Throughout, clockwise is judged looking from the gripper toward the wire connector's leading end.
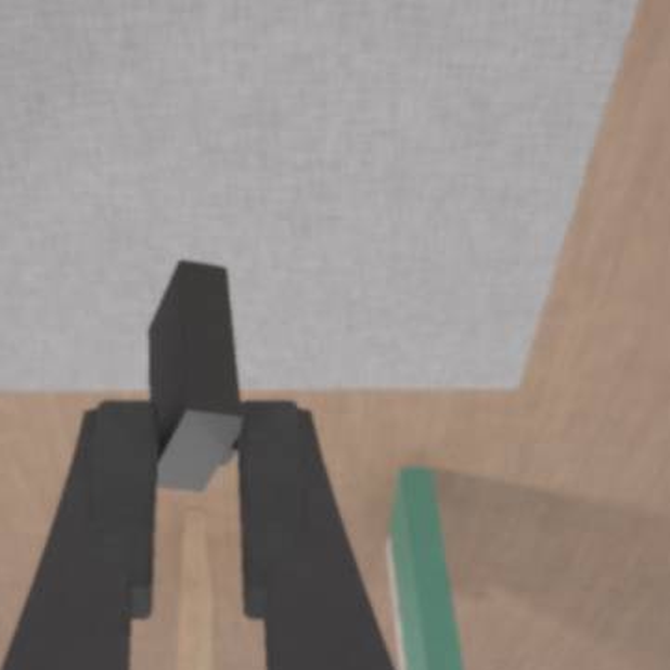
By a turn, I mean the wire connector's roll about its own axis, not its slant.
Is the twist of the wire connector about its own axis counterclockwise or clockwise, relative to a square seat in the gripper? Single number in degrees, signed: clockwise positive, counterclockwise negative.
+17
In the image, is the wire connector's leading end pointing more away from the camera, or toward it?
Away
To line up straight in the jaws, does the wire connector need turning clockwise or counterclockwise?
Counterclockwise
